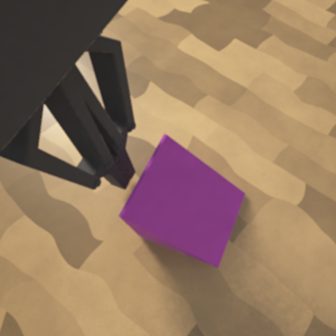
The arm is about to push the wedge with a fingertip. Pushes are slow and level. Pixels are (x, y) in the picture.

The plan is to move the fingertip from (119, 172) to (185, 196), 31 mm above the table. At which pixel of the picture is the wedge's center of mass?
(181, 202)

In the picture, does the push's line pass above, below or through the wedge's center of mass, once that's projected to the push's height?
Through it

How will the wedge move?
It slides along with almost no turn.
